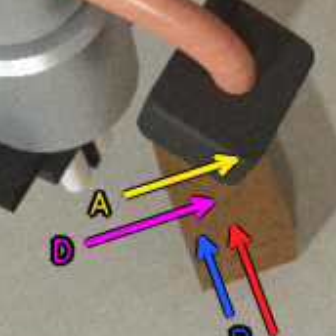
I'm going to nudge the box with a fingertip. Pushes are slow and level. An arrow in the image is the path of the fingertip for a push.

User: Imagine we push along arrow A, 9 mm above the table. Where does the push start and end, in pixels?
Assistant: From (126, 195) to (234, 159)

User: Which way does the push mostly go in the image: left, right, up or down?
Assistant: right

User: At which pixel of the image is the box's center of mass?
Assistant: (225, 202)

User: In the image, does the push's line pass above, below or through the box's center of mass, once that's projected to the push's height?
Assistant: Above it

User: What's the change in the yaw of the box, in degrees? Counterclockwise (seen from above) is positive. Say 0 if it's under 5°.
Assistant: -53
